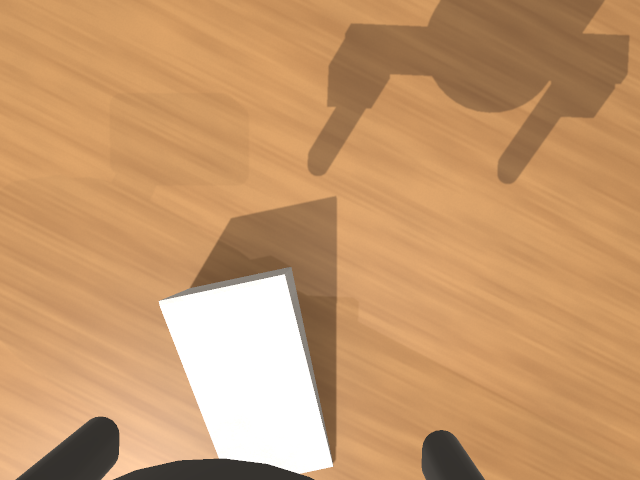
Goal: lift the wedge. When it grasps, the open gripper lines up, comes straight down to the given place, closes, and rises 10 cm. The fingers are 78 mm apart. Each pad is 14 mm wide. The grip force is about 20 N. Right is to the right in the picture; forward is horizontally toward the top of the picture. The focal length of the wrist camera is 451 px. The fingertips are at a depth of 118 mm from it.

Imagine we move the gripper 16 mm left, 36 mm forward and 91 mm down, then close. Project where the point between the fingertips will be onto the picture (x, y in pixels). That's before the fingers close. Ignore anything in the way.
(256, 278)

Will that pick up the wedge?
No
